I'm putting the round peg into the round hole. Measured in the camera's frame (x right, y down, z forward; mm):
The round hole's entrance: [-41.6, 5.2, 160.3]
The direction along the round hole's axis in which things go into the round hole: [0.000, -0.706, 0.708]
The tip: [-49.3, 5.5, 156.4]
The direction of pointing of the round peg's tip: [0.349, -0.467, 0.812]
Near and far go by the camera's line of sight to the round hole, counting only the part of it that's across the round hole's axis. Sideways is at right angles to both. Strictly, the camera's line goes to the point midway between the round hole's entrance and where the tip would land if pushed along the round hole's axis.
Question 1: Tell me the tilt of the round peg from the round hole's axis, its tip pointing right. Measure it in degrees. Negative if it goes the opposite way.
+24
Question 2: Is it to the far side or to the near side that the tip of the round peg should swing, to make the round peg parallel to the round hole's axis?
Near side
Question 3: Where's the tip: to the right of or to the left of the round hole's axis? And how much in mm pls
8.1 mm left
